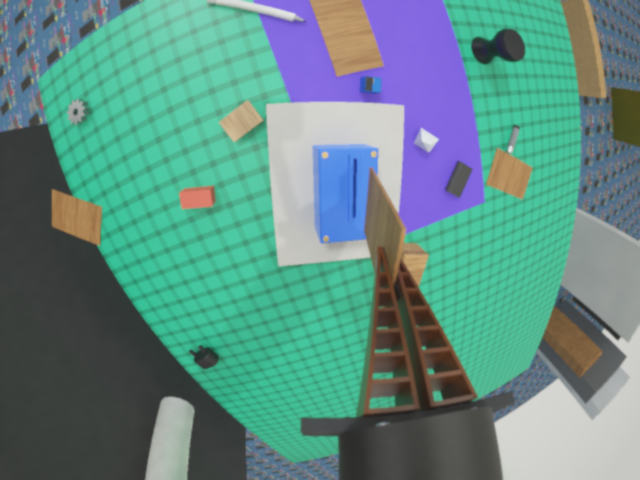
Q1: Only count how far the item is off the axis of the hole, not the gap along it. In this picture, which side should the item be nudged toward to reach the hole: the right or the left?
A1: It should be nudged toward the left.
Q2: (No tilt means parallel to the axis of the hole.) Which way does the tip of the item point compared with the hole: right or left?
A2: Right
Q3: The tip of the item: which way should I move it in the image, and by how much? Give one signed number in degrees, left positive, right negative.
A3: 9°
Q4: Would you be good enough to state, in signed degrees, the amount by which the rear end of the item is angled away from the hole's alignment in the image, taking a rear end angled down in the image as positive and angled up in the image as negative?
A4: +7°
